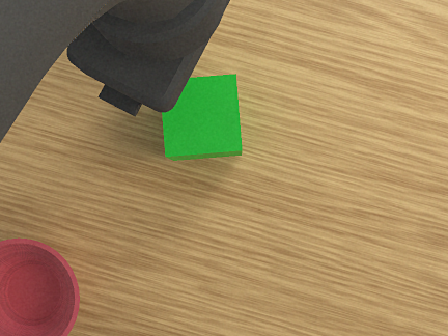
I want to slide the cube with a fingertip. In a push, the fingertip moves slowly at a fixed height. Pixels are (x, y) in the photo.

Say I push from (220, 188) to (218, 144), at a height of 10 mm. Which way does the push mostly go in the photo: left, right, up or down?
up

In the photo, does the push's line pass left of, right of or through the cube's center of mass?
Right of it

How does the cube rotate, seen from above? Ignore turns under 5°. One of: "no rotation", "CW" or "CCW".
CCW
